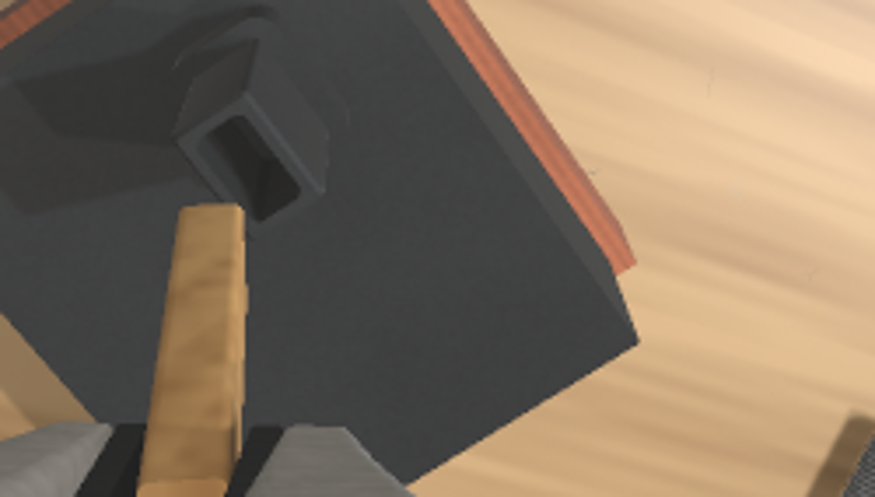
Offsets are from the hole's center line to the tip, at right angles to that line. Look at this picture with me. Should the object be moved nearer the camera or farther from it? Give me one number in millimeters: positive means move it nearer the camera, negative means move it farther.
+2 mm
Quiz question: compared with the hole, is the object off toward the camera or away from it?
Away from it
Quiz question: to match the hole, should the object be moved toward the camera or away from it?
Toward it
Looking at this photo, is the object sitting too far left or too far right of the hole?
It's sitting too far left.
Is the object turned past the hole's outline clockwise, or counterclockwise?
clockwise
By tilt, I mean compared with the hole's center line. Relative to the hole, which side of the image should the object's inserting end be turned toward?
Right
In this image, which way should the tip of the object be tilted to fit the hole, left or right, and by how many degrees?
Right, 4 degrees
